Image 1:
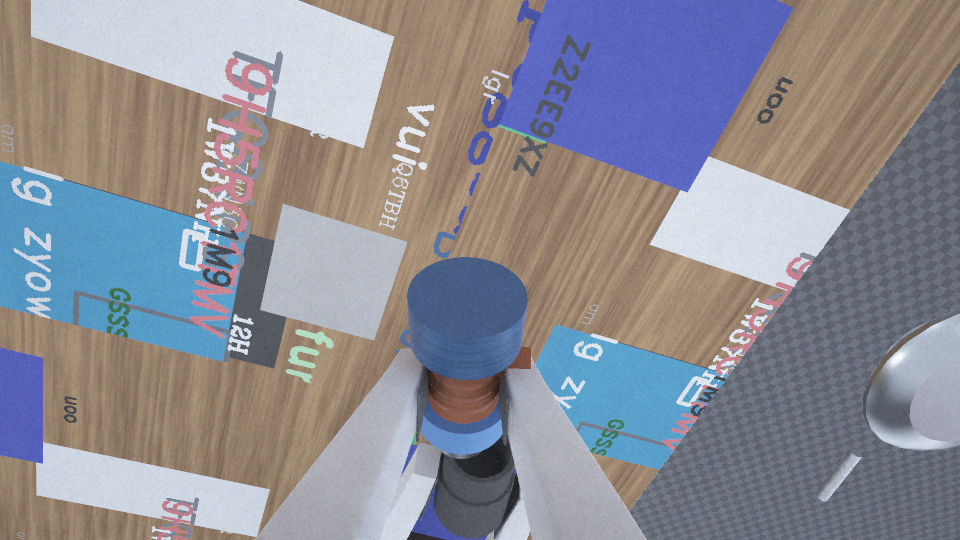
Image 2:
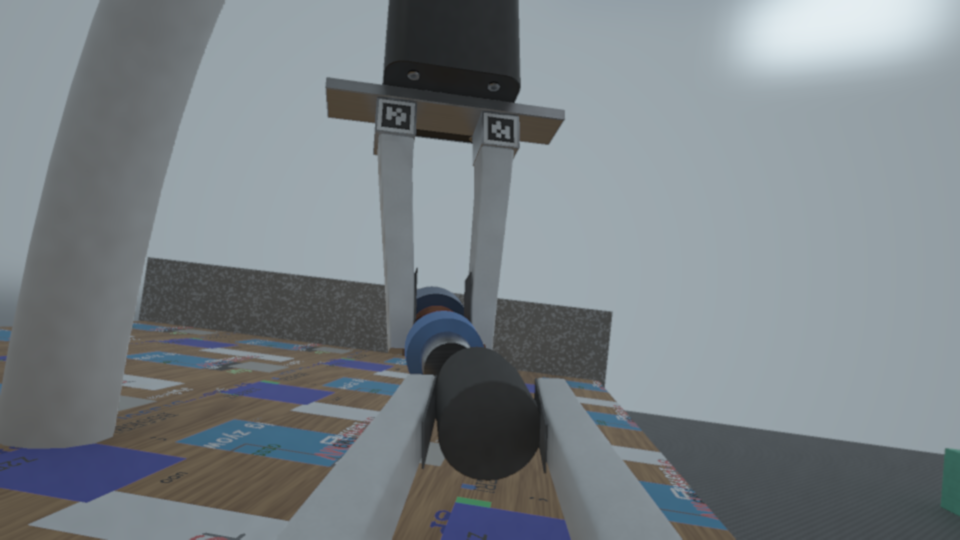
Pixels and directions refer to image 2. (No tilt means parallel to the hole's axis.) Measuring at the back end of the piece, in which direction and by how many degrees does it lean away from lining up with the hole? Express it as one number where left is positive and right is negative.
+4°
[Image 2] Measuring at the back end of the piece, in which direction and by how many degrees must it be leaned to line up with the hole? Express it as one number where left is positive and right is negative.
-4°
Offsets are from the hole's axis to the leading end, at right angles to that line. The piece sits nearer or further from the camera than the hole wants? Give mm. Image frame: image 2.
Nearer, 4 mm.
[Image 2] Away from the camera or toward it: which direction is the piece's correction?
Away from the camera.
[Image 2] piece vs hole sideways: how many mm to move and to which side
7 mm, right
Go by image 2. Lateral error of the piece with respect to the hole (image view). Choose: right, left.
Left
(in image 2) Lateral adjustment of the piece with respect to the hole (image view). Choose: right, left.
Right
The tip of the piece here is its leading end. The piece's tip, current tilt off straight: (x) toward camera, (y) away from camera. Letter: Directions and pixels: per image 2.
y
